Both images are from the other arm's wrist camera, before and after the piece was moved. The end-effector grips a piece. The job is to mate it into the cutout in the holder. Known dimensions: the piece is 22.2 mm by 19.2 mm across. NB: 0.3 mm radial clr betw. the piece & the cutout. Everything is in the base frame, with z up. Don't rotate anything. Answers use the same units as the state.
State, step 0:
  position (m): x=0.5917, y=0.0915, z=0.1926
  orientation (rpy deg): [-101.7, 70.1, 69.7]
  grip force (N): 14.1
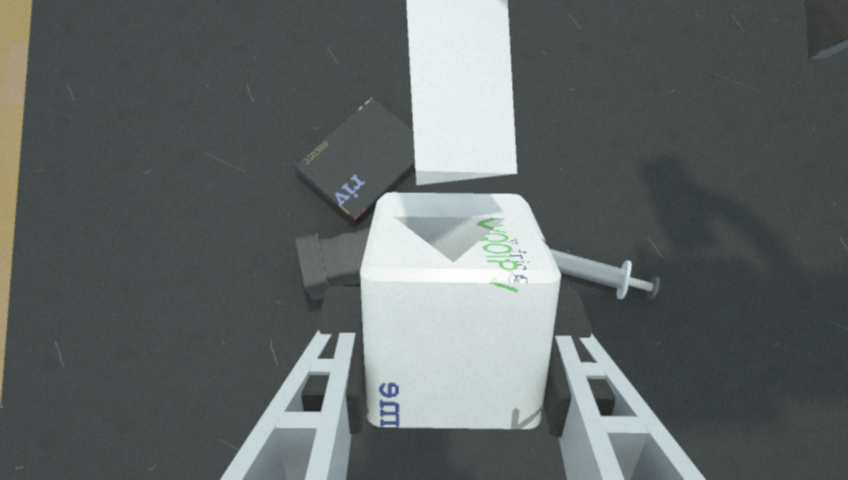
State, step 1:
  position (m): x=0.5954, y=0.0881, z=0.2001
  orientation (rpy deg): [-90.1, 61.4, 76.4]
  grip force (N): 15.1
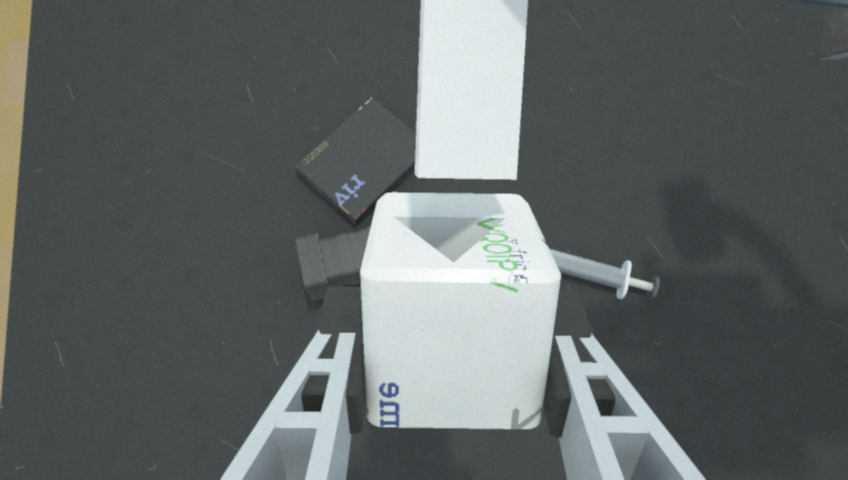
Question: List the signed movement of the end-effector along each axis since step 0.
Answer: x=0.0037, y=-0.0034, z=0.0075

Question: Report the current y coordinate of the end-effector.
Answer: 0.0881 m
